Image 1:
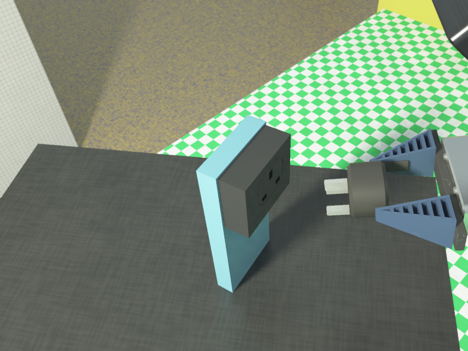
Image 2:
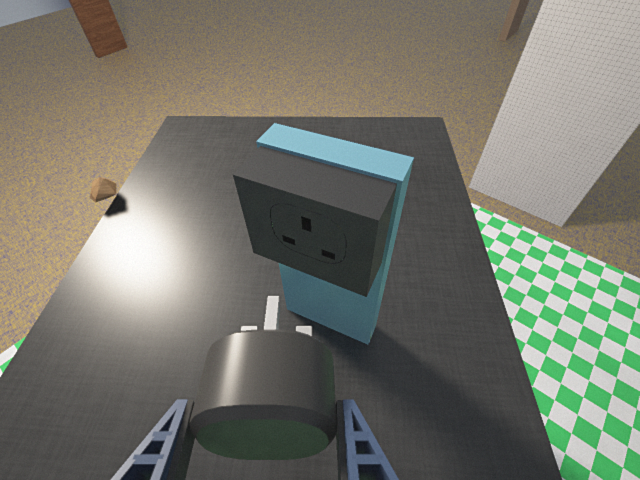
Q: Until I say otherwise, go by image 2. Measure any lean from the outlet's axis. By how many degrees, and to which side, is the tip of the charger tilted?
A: 21° to the left
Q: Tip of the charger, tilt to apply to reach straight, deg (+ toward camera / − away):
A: 19°
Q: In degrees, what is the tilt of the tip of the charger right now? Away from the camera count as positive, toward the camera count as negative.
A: +19°
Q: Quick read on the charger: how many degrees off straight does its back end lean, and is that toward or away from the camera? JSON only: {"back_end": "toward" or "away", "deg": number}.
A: {"back_end": "toward", "deg": 19}
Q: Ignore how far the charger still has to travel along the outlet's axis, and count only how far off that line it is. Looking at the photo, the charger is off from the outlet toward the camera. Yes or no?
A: Yes
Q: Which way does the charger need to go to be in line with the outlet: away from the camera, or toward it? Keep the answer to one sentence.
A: It needs to go away from the camera.
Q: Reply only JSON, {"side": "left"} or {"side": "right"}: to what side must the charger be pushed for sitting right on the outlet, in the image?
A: {"side": "left"}
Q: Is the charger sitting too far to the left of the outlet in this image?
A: No
